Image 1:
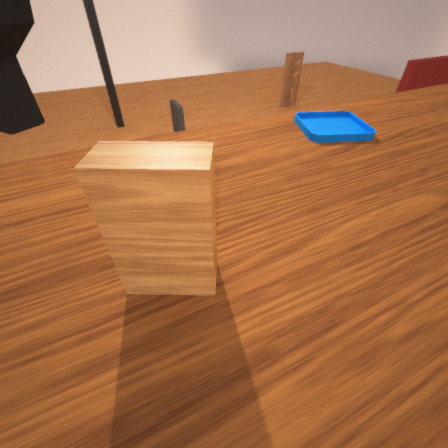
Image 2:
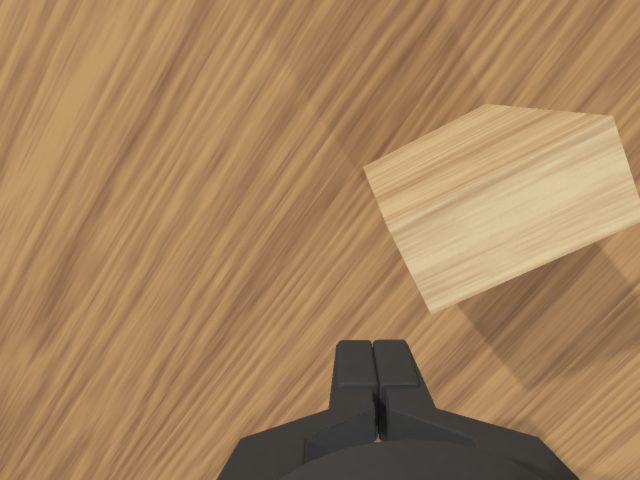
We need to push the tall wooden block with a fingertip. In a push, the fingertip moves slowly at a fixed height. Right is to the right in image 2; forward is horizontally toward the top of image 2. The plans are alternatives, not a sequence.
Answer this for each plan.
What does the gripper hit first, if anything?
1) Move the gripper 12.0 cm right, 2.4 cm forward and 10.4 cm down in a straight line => The tall wooden block
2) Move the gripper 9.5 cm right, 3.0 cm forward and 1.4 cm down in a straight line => Nothing
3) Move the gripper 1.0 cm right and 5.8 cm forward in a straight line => Nothing
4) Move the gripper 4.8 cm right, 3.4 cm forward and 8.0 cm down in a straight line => The tall wooden block
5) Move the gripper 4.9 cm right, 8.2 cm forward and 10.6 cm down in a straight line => The tall wooden block
